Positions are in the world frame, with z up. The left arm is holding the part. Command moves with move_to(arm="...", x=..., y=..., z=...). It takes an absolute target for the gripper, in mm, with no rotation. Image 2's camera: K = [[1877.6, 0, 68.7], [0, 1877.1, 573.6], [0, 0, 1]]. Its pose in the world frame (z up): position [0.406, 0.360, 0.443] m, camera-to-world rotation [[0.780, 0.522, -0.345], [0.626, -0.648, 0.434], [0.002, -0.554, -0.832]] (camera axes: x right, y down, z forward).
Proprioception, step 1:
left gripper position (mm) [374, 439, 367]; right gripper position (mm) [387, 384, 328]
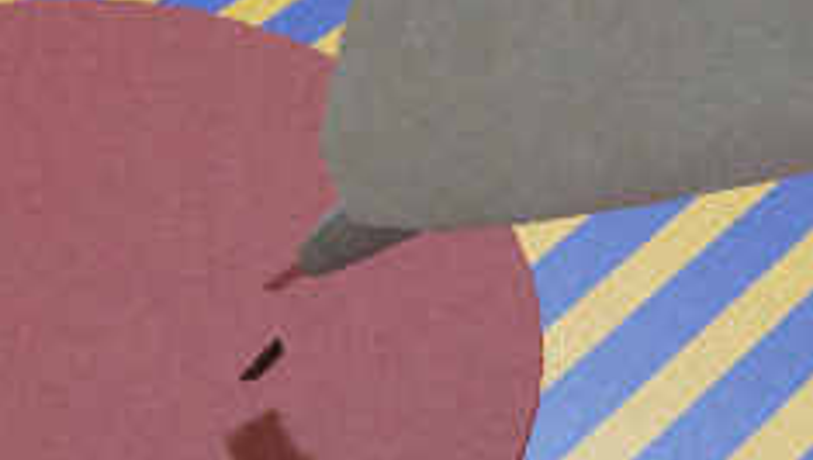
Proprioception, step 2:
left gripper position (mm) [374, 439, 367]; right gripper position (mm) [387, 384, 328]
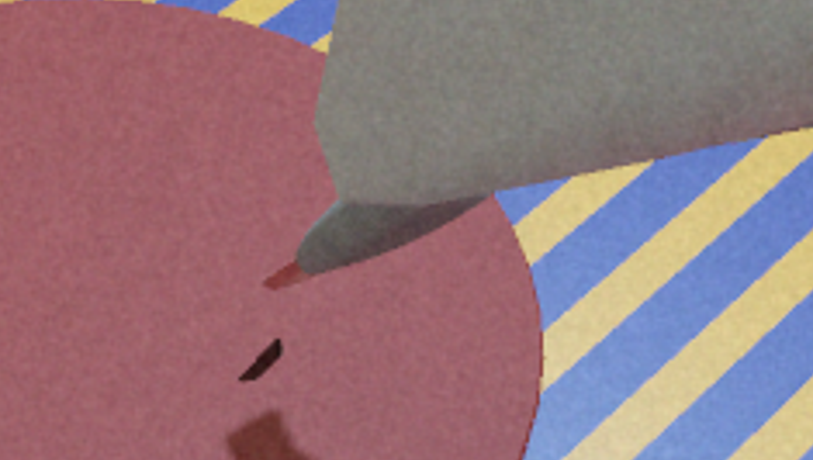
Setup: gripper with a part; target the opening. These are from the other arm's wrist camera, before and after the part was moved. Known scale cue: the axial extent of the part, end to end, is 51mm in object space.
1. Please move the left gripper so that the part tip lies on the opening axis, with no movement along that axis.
move_to(arm="left", x=373, y=439, z=367)
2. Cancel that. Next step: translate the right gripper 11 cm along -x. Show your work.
Now at [387, 384, 328]
Move by [-110, 0, 0]
x: 387 - 110 = 277
y: 384 + 0 = 384
z: 328 + 0 = 328
Answer: move_to(arm="right", x=277, y=384, z=328)
